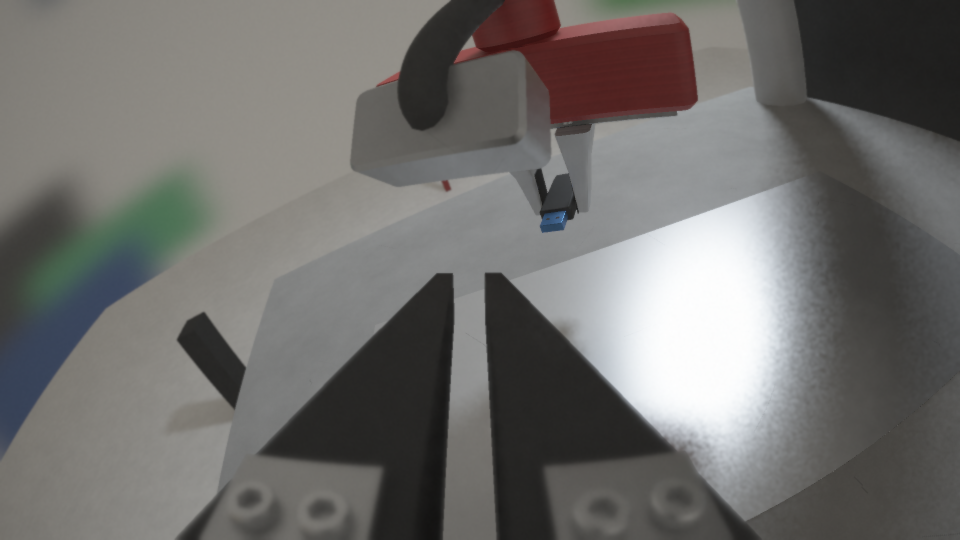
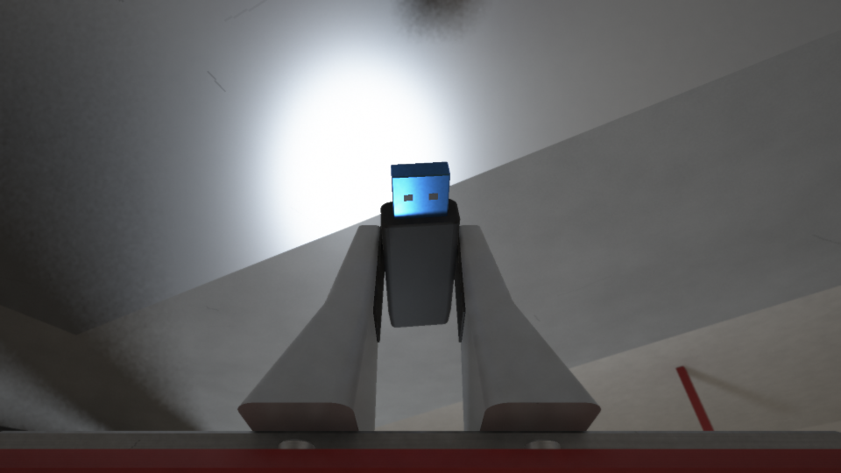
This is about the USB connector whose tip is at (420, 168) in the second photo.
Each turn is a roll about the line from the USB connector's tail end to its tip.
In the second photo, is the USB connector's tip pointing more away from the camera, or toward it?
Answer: toward

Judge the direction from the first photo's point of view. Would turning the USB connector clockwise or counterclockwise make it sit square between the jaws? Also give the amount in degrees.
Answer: clockwise, 4.9°
